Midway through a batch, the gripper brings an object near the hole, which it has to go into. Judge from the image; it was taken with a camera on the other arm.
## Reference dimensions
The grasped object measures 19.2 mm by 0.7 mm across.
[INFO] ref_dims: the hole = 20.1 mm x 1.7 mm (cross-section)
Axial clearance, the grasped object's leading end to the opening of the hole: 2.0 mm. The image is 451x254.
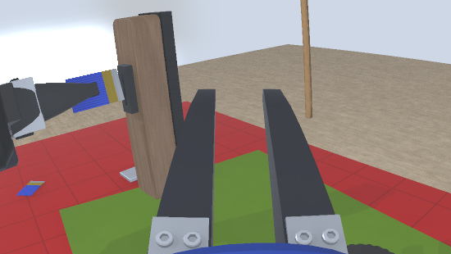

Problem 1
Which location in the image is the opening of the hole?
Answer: [124, 89]
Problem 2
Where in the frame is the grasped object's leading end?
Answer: [120, 83]
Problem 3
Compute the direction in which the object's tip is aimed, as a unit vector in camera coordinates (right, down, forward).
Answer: [0.73, -0.23, 0.64]
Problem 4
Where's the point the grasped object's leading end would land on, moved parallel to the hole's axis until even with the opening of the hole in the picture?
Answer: [123, 83]
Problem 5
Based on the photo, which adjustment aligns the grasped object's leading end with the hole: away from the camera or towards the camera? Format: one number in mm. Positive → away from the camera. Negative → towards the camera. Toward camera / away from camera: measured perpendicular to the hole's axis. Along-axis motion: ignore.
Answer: 1.0
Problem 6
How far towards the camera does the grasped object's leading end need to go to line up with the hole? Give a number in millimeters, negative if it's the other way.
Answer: -1.0
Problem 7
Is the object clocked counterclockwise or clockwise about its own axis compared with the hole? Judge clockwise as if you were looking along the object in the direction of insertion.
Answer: counterclockwise
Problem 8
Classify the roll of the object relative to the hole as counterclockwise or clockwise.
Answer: counterclockwise
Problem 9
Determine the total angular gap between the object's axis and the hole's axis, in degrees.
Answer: 1
